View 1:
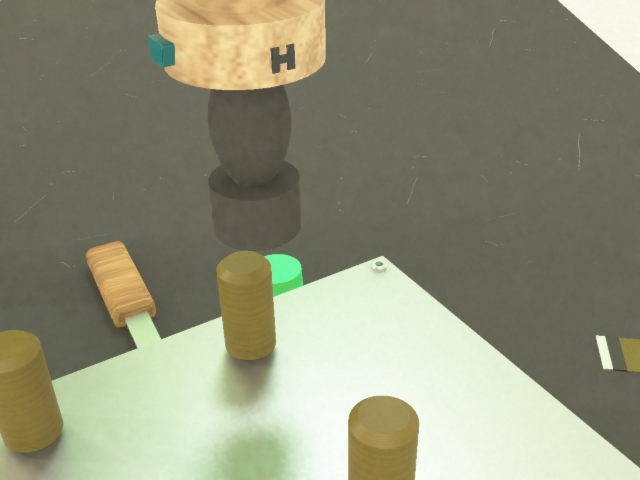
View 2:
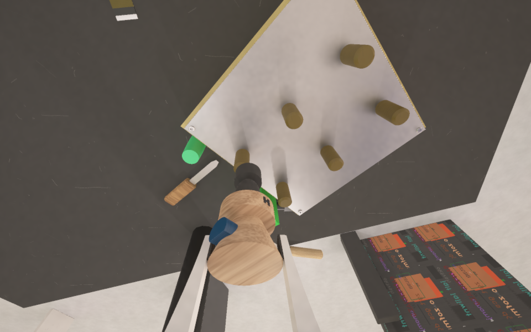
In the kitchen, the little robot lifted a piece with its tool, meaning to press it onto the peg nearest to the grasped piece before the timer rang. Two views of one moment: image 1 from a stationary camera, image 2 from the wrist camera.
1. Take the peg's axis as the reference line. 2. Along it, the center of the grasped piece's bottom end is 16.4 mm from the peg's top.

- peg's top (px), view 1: (243, 261)
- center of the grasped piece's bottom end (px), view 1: (257, 227)
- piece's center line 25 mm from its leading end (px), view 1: (250, 134)
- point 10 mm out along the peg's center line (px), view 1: (240, 230)
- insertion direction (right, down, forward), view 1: [0.02, 0.83, 0.55]
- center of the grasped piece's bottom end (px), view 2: (248, 173)
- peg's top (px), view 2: (241, 170)
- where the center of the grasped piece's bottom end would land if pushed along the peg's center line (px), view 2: (248, 163)
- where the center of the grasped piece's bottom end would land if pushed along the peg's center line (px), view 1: (261, 280)
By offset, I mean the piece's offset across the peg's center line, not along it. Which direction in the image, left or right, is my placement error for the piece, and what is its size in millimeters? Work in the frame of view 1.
Right, 4.4 mm
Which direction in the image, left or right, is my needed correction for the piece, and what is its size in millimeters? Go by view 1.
Left, 4.4 mm
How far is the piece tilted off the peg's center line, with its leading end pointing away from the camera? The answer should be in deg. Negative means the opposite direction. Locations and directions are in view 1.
0
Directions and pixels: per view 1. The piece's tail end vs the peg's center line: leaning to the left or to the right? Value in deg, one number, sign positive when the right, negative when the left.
0
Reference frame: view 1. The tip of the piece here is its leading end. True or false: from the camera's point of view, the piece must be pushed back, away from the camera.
True
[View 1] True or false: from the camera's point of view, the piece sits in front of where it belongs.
True
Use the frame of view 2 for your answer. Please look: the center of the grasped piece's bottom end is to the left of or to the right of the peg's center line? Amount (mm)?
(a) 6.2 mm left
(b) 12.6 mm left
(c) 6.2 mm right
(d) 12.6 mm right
c
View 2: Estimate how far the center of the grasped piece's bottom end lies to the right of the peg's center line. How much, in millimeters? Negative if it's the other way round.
6.2
